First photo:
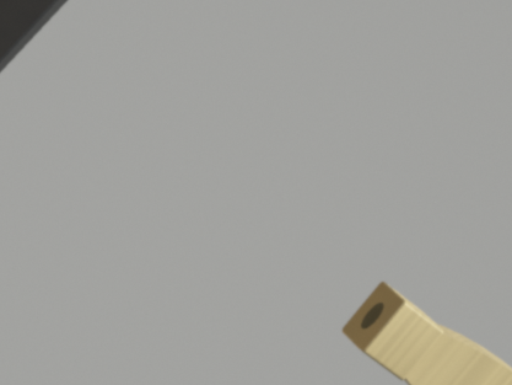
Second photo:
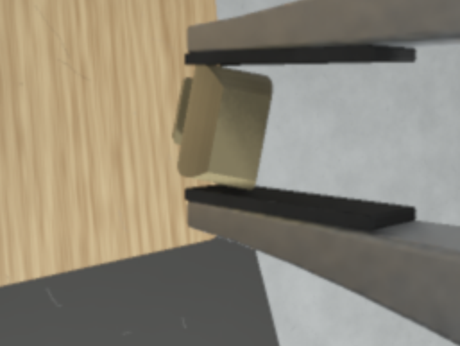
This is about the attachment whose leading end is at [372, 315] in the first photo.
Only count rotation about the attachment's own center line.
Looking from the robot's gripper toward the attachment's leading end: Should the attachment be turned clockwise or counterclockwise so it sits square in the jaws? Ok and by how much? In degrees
11 degrees counterclockwise

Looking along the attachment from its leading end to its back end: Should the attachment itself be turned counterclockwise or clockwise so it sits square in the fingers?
clockwise

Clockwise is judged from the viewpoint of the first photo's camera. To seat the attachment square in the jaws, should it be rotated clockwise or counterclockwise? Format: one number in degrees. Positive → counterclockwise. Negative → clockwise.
-11
